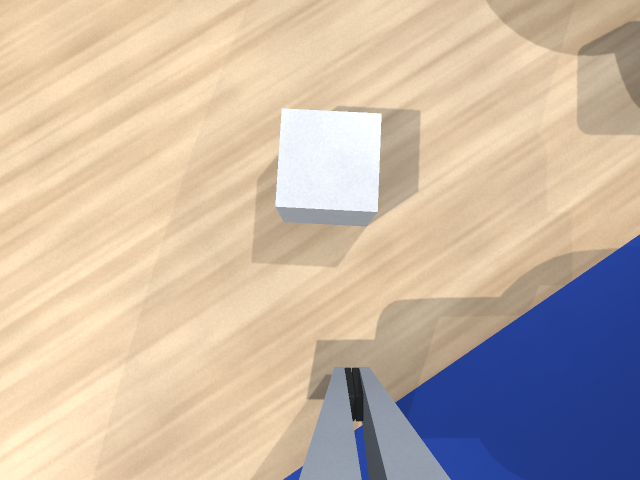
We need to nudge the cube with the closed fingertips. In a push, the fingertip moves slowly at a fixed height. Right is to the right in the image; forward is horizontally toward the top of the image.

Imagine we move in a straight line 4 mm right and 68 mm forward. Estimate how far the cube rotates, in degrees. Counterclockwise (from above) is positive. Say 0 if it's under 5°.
36
